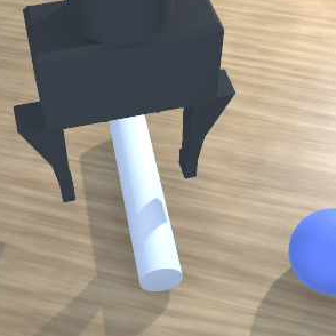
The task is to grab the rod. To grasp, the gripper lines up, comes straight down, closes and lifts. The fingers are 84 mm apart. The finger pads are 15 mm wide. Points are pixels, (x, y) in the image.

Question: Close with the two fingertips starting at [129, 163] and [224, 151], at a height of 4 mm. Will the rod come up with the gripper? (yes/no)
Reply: no
